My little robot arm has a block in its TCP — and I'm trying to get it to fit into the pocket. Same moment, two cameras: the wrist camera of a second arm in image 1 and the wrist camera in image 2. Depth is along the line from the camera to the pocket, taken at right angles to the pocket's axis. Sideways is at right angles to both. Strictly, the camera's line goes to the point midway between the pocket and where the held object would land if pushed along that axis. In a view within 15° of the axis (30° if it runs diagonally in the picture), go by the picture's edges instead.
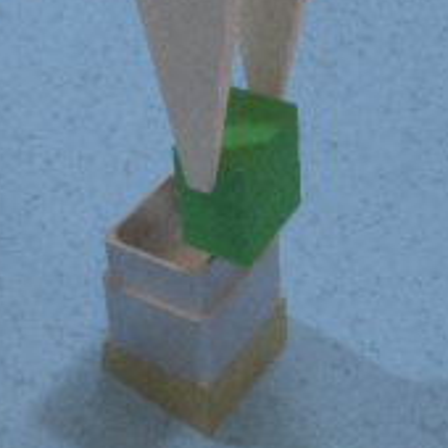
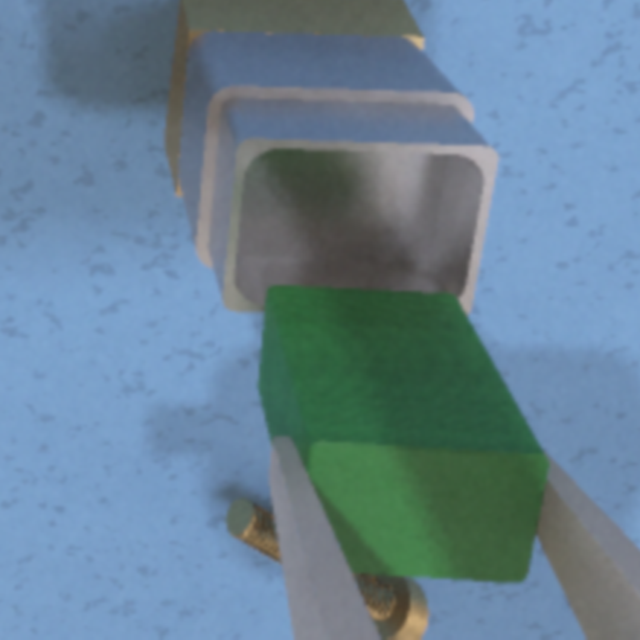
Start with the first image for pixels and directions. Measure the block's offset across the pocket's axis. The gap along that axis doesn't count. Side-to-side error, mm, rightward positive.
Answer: 13.8 mm
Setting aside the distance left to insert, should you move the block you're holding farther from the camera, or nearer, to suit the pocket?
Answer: Farther
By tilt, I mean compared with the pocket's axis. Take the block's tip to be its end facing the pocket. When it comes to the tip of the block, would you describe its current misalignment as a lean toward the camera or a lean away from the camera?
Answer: Away
